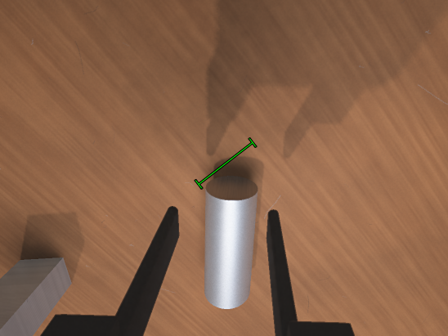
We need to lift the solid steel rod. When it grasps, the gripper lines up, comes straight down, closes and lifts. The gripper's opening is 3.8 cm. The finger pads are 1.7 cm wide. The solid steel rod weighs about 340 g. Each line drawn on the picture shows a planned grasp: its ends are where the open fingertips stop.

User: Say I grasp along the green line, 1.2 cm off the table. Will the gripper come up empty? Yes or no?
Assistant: Yes
